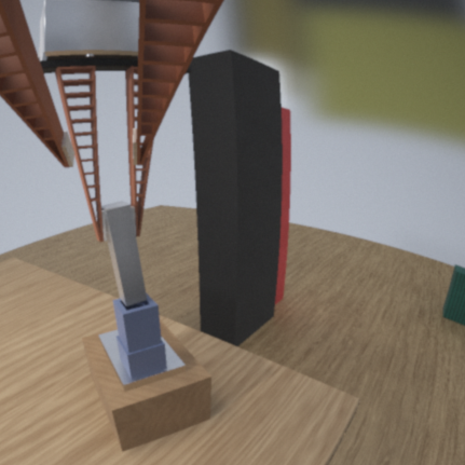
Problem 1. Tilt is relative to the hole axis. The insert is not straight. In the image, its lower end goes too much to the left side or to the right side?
right
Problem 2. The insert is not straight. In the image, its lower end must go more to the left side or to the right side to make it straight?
left
